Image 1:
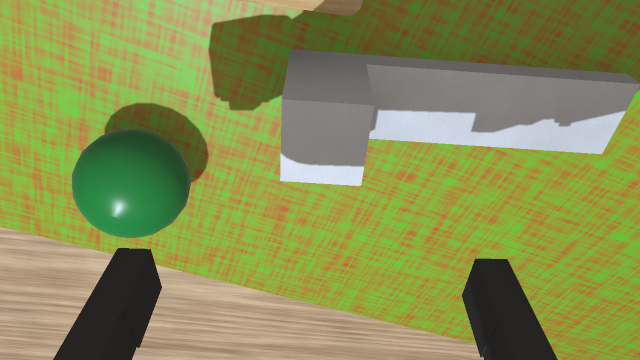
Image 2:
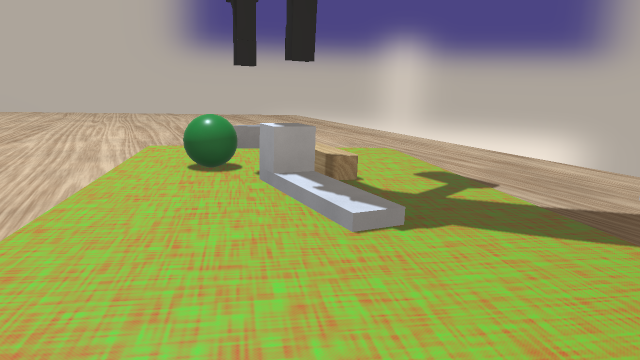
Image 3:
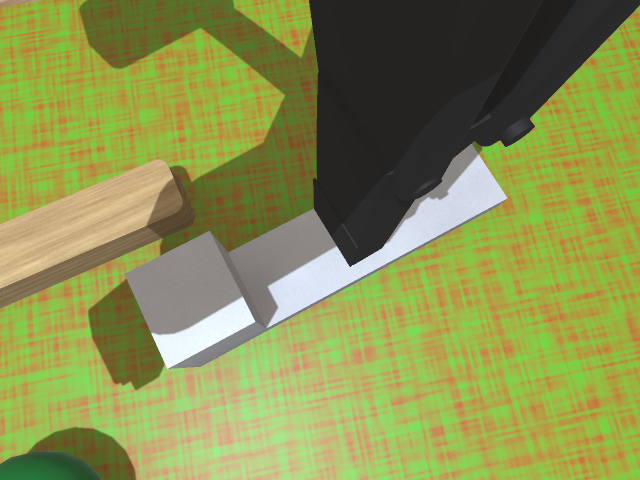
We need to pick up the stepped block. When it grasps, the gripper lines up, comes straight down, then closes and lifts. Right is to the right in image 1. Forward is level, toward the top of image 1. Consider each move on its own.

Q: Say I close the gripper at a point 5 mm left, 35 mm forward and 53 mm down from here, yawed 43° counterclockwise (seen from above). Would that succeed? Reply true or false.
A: false

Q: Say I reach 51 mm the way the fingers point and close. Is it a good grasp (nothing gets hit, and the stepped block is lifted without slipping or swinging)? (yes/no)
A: yes

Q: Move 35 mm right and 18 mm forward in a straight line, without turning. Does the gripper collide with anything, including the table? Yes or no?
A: No

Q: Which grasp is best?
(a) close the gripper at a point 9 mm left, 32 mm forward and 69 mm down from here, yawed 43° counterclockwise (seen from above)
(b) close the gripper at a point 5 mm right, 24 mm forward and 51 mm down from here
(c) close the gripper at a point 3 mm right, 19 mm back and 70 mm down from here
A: (b)

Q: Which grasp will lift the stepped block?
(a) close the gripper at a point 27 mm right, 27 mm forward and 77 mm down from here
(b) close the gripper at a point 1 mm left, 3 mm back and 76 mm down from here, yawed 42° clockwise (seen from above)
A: (a)
